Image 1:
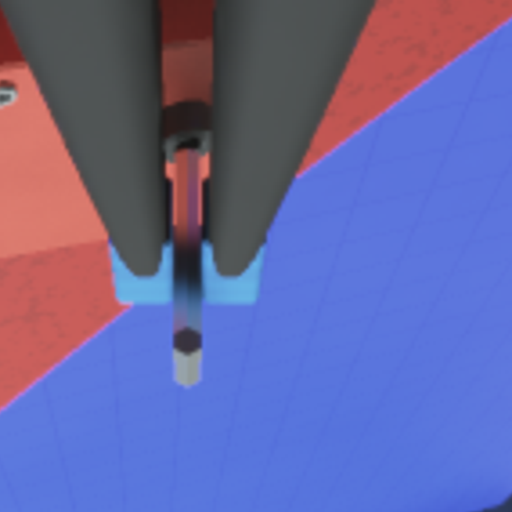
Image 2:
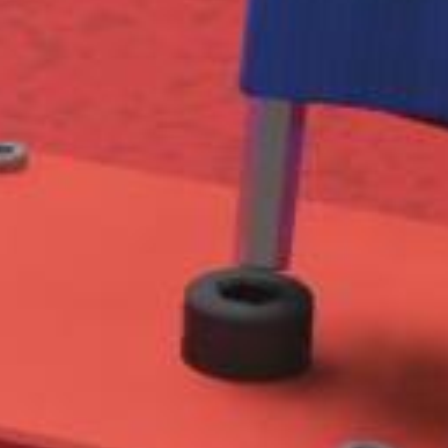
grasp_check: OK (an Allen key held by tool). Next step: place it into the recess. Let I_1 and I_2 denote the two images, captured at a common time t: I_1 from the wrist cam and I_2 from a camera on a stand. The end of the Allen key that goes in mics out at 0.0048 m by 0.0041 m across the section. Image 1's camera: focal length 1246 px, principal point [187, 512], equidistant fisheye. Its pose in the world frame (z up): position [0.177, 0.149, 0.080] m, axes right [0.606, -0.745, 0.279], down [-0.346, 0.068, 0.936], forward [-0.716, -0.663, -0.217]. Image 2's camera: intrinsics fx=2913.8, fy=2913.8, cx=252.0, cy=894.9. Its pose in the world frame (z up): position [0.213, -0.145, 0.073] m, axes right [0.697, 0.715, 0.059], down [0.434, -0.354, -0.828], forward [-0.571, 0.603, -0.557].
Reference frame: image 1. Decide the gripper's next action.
Tilt the Allen key's rear end 16 degrees to the right and 4 degrees further from the camera, pivoting on its leading end. Twist it 12 degrees clockwise, as seen from its rear end. Move the Allen key 1 mm to the right and 1 mm further from the camera. Then push it straight in.
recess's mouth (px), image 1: [189, 147]
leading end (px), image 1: [187, 155]
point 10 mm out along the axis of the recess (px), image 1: [207, 199]
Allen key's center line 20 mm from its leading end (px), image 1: [187, 266]
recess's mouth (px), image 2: [249, 290]
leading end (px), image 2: [260, 268]
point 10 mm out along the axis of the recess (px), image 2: [257, 171]
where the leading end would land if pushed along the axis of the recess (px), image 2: [259, 287]
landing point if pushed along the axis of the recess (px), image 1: [184, 146]
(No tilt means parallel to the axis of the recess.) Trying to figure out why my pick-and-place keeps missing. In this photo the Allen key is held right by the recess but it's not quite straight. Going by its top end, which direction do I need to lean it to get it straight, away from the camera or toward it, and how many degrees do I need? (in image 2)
Toward the camera, 16°
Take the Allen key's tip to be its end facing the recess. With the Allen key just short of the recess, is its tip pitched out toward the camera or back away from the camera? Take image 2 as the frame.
Out toward the camera
